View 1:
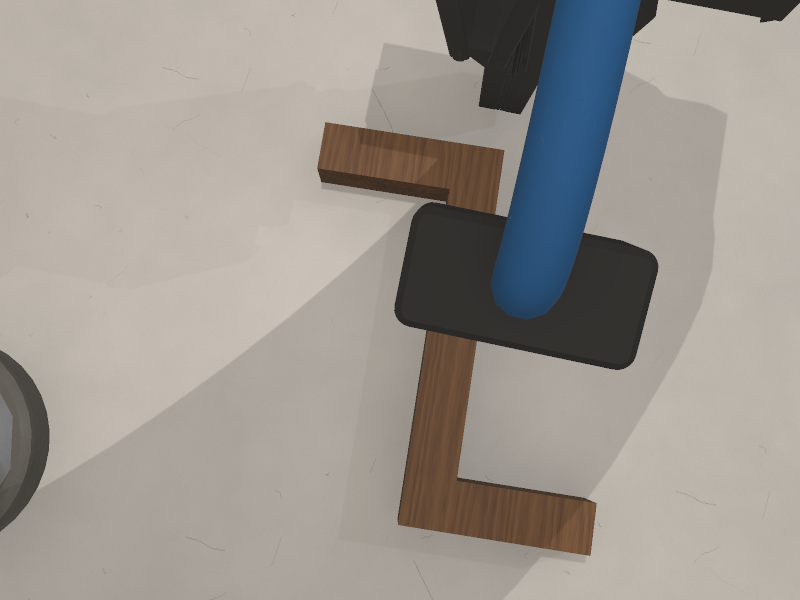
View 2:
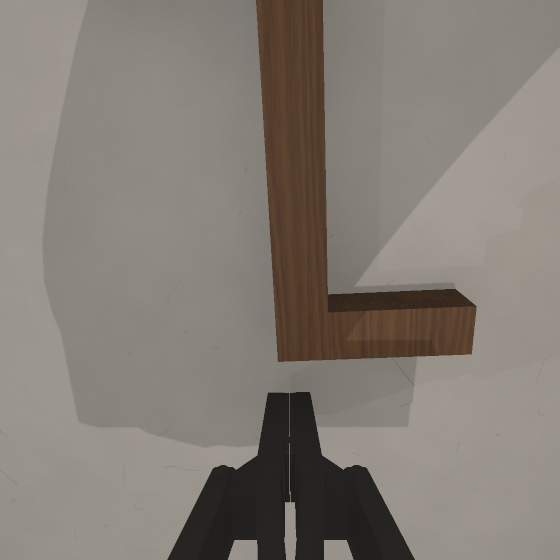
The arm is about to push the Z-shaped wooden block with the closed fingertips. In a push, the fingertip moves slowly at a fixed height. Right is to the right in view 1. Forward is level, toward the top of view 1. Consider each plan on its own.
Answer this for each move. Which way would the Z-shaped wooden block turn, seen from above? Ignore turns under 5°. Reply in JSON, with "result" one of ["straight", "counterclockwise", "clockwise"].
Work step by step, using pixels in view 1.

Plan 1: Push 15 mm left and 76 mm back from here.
Center of mass: [451, 333]
Path: [504, 86] to [472, 256]
Looking along the push, its line passes 3 mm left of the center of mass.
That leaves almost no lever to turn it.
Answer: {"result": "straight"}

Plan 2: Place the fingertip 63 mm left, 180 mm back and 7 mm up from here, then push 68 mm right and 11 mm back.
Center of mass: [451, 333]
Path: [356, 508] to [527, 535]
Looking along the push, its line passes 76 mm right of the center of mass.
Pushing on the right turns it counterclockwise.
Answer: {"result": "counterclockwise"}
